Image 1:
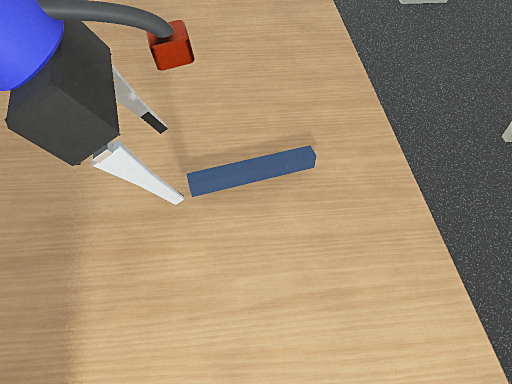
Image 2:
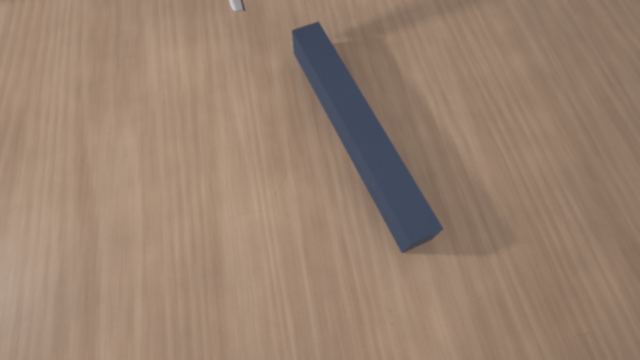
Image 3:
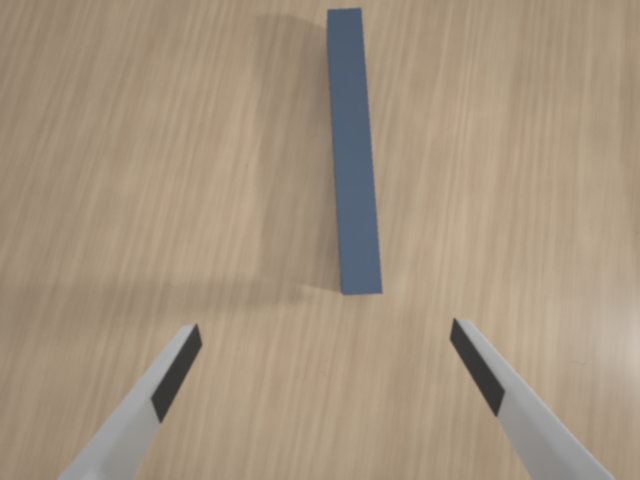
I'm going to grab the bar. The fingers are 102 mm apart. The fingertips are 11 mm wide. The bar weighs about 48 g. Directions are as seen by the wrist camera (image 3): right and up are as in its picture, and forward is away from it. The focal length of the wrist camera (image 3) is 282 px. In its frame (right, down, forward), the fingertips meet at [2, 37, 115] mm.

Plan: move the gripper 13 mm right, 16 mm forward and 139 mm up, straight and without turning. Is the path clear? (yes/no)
yes

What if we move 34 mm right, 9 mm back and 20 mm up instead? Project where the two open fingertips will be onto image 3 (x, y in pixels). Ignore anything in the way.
[281, 289] and [554, 282]

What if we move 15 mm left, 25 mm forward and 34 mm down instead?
[192, 385] and [398, 381]
